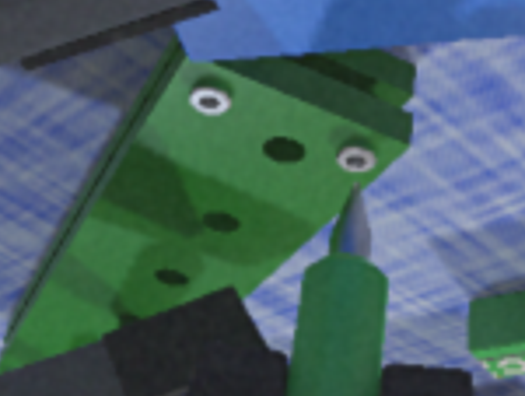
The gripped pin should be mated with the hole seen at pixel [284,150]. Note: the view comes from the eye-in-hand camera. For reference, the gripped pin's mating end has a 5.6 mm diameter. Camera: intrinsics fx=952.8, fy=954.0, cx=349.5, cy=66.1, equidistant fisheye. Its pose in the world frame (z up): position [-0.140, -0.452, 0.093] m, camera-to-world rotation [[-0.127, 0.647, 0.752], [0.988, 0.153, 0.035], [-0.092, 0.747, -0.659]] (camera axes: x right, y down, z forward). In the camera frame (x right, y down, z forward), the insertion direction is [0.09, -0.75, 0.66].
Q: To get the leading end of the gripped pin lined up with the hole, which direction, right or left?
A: left
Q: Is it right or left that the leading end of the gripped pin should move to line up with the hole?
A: left
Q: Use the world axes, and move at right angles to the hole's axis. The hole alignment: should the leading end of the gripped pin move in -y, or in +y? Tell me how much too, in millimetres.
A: 10.6 mm -y
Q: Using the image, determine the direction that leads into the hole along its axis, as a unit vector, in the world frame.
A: [0.00, 0.00, -1.00]
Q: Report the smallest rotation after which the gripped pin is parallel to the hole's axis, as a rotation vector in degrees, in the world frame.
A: [0, -1, 0]
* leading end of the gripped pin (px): [357, 183]
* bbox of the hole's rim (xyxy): [261, 136, 306, 163]
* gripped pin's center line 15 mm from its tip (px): [345, 280]
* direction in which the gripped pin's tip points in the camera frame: [0.10, -0.76, 0.64]
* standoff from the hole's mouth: 4.5 mm
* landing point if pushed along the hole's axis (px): [360, 156]
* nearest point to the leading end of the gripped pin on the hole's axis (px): [279, 176]
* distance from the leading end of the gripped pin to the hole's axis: 10.7 mm
